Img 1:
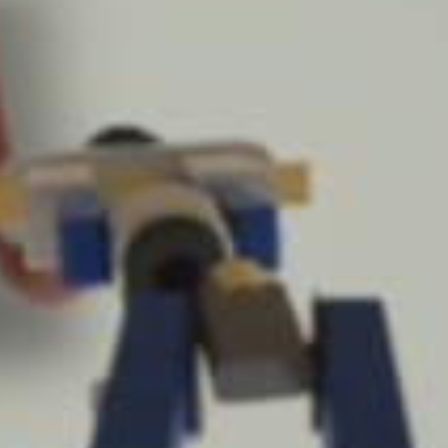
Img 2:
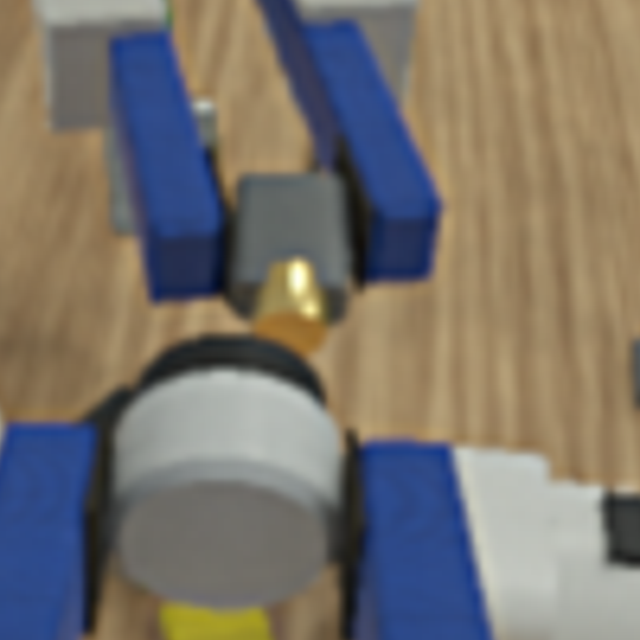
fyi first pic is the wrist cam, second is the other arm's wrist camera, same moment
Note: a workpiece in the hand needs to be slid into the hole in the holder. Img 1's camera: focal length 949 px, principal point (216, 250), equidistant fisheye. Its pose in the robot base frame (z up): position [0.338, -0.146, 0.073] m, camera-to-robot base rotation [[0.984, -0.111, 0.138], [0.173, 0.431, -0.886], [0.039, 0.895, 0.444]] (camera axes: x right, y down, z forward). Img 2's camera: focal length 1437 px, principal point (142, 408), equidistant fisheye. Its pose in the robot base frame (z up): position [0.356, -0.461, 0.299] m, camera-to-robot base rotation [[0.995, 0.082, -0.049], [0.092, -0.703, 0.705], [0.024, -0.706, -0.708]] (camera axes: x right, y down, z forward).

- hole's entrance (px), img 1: (178, 277)
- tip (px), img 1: (234, 282)
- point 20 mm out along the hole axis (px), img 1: (189, 323)
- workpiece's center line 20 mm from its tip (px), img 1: (253, 345)
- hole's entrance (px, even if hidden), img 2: (230, 400)
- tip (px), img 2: (289, 335)
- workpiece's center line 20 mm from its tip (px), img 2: (290, 238)
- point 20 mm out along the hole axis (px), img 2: (234, 297)
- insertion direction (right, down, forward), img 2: [-0.08, 0.71, -0.70]
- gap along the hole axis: 25.6 mm
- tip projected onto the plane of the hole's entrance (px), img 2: (289, 466)
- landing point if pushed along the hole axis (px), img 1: (214, 227)

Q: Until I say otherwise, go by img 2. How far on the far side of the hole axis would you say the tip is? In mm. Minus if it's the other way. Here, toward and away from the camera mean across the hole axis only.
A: 12.0

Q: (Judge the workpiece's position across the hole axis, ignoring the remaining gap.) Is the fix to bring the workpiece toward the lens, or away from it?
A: Toward the lens, 12.0 mm.

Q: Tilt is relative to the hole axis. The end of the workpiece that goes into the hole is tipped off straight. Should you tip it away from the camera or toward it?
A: toward

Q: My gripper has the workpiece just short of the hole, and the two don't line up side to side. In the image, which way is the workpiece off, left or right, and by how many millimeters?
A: Right, 7.8 mm

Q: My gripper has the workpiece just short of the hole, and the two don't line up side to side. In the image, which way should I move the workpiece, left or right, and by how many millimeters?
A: Left, 7.8 mm

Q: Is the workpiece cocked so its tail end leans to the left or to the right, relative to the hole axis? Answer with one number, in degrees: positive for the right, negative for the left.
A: 0
